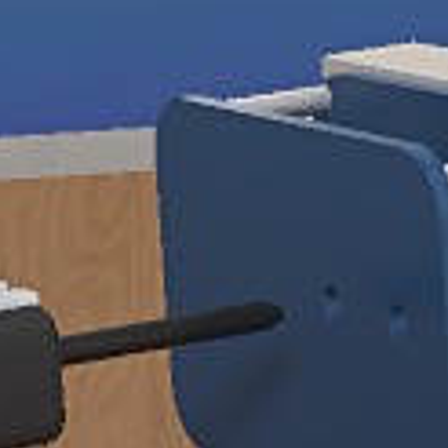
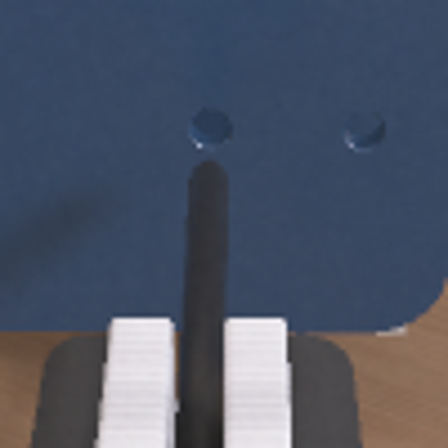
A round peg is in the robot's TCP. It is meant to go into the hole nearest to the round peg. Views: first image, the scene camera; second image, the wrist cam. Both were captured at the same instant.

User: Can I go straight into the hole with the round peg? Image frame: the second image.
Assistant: Yes. It's lined up and straight, so guide it straight in.
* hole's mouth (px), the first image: (331, 303)
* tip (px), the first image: (279, 312)
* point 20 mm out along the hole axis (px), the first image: (233, 321)
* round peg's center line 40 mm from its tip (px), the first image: (75, 349)
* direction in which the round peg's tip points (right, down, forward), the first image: [0.87, -0.17, 0.46]
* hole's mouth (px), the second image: (210, 129)
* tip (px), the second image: (209, 168)
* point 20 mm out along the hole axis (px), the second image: (208, 204)
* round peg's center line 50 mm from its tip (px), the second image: (200, 407)
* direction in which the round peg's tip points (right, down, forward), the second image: [-0.02, -0.70, 0.71]
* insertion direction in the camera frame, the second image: [-0.02, -0.70, 0.71]
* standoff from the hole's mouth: 10.6 mm
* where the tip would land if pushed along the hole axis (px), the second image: (210, 129)
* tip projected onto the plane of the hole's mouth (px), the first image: (331, 303)
